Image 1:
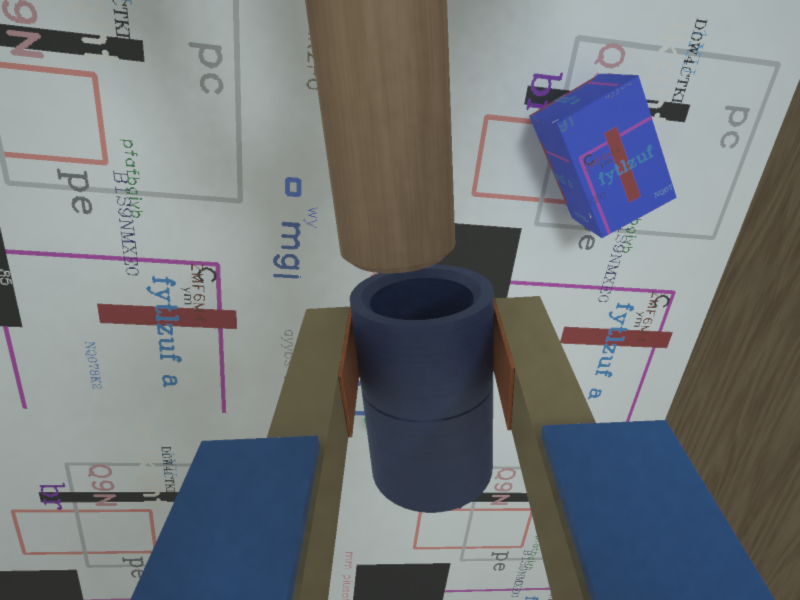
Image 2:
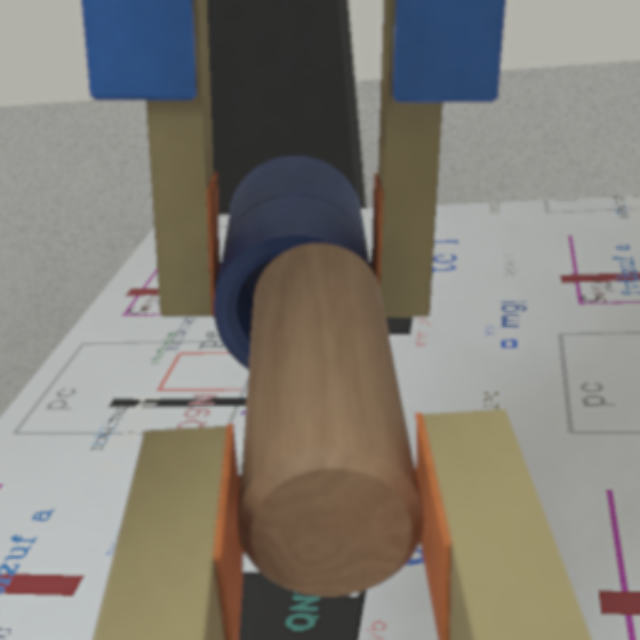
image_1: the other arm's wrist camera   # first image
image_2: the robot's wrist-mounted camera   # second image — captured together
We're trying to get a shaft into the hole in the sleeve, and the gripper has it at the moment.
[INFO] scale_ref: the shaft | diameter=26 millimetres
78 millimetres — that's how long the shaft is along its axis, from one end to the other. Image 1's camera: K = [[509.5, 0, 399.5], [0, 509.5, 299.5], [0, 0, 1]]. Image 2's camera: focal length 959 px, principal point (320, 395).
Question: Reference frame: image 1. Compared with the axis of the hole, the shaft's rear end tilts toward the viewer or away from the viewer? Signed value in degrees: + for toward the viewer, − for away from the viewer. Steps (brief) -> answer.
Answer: Tip at (398, 254)
30 mm back along its center line: (386, 115)
If it were straight, that would be at (386, 115)
The difference has a component of 0.1 px toward the viewer
At about 0.54 px/mm, that's 0.1 / 0.54 = 0.2 mm
Its rear end leans asin(0.2 / 30) = 0° that way
=> 0
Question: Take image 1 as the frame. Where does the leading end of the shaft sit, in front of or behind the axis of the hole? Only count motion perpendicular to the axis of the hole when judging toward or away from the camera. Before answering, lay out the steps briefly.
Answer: Image 1: tip at (398, 254), hole at (420, 291)
Image 2: tip at (317, 299), hole at (295, 313)
Let g be the gap along the axis, d the offset away from image 1's camera, and s the offset to the right in image 1
s ≈ -4.8 mm
In image 1 it looks 8.9 mm out along the axis: 0.91 g + 0.42 d + 0.01 s = 8.9
In image 2 it looks -2.8 mm out along the axis: 0.43 g + 0.9 d + 0.03 s = -2.8
Solving: g = 14.4 mm, d = -9.8 mm
=> In front
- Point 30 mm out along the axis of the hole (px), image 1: (413, 174)
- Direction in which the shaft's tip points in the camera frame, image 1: [0.08, 0.89, 0.44]
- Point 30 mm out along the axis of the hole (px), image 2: (295, 378)
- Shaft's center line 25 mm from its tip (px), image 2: (320, 355)
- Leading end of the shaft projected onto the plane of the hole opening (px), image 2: (316, 271)
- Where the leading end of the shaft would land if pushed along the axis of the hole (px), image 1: (402, 310)
